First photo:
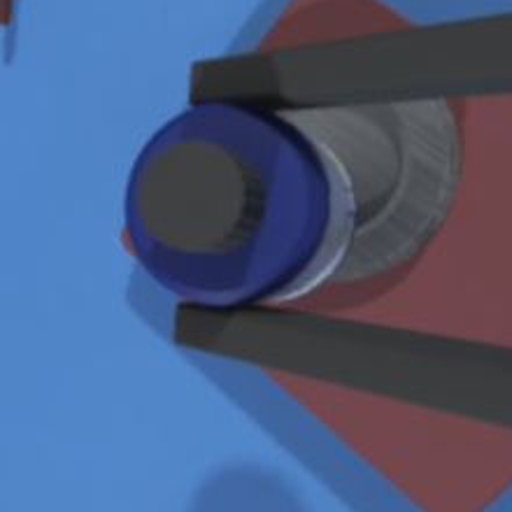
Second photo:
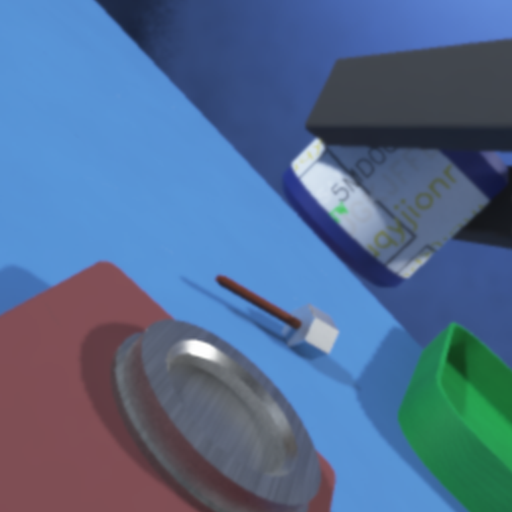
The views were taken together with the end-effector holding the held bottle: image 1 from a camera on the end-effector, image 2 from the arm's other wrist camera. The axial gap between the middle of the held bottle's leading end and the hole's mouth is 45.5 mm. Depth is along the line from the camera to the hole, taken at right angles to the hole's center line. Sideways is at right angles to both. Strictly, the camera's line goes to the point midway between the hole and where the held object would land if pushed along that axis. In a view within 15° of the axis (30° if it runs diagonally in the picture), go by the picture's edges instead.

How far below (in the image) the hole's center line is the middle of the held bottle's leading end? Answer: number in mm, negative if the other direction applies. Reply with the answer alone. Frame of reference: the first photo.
12.5
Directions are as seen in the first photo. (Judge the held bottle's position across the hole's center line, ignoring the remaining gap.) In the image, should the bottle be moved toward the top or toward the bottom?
Top
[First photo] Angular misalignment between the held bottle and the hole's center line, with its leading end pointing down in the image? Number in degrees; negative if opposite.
3.5
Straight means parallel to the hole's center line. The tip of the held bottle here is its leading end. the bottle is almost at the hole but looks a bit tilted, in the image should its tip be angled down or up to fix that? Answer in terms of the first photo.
its tip should be angled up.
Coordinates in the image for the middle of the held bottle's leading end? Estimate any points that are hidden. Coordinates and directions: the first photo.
(268, 215)
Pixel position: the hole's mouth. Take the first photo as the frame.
(321, 162)
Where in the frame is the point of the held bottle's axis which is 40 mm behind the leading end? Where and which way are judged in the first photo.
(199, 197)
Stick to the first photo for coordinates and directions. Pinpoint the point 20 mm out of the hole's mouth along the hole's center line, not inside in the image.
(301, 157)
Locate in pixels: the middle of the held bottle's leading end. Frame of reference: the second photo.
(332, 235)
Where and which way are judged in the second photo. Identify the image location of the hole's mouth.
(233, 404)
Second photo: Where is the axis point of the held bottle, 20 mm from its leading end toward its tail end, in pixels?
(405, 164)
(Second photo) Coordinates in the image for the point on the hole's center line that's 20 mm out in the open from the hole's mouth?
(291, 343)
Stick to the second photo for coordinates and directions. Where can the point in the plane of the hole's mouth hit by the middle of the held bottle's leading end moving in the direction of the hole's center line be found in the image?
(192, 386)
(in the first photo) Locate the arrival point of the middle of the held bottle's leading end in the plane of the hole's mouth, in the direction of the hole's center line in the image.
(319, 216)
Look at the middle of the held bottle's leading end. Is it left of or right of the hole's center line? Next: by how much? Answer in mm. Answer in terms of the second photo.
left, 9.2 mm
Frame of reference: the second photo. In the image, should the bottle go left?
No
